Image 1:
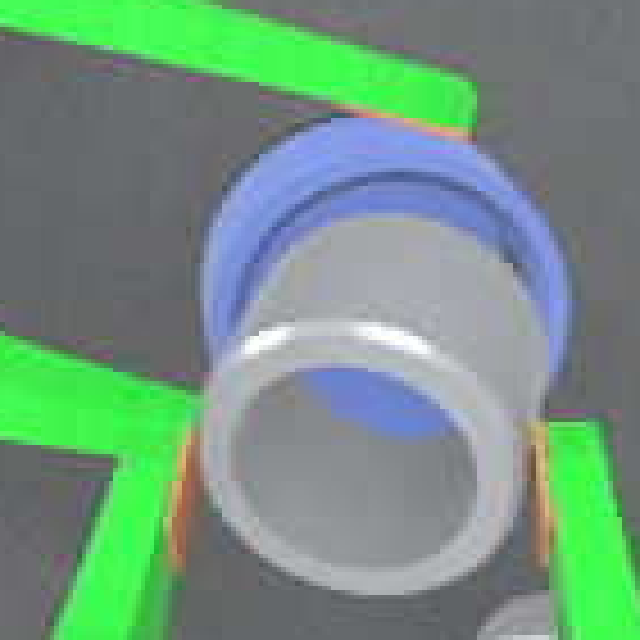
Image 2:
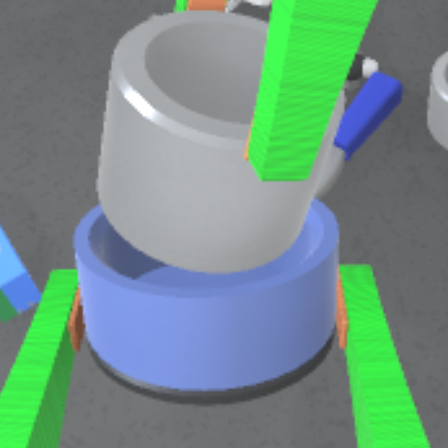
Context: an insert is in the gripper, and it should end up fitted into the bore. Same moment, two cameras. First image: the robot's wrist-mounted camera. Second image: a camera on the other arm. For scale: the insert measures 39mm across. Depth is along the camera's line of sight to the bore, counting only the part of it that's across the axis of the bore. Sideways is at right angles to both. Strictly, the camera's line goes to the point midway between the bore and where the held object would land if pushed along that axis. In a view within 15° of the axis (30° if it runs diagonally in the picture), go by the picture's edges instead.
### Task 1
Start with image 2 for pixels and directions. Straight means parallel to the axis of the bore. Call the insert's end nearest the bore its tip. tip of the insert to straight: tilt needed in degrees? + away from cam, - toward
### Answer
-19°
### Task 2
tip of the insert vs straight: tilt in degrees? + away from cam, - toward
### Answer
+19°
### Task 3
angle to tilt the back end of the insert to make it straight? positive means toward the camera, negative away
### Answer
-19°
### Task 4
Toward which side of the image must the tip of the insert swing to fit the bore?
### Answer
Right
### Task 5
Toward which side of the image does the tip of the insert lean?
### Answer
Left
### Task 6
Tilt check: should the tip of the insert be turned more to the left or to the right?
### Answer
right
